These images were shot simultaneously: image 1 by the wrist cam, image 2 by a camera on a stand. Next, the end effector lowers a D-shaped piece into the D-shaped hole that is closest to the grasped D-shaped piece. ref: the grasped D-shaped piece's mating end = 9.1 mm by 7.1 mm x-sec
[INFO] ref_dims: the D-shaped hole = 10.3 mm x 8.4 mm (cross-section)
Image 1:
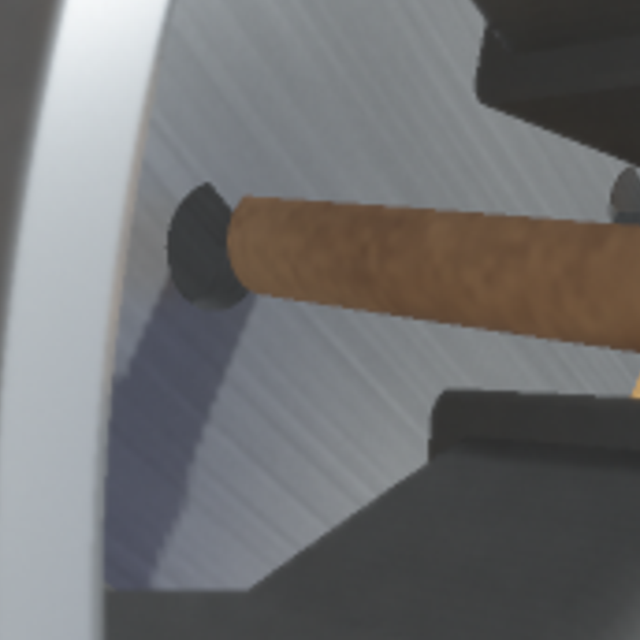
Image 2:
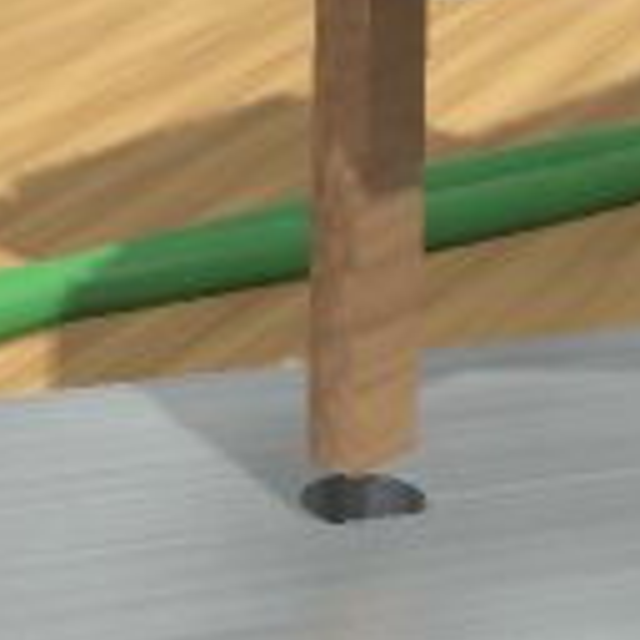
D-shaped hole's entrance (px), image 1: (216, 246)
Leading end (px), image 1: (271, 237)
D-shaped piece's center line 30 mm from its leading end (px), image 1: (532, 265)
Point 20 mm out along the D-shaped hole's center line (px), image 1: (364, 247)
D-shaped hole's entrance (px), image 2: (364, 501)
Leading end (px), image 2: (363, 453)
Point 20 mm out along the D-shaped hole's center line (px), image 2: (381, 267)
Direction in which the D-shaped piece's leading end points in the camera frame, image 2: [-0.03, 0.98, 0.19]
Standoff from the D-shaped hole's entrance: 5 mm
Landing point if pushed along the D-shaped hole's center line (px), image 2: (359, 513)
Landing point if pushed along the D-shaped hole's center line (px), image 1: (237, 237)
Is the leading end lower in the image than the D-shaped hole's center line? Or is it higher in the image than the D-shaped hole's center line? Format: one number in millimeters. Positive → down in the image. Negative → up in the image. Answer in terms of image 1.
-1
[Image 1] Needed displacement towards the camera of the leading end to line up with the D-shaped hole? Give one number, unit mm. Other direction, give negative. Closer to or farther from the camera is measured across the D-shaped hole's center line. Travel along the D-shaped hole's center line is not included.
2
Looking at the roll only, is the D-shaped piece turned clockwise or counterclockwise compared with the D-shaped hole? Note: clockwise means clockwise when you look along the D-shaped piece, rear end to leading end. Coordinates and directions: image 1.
Counterclockwise
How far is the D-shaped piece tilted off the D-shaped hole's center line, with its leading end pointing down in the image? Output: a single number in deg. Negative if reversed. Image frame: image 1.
-3
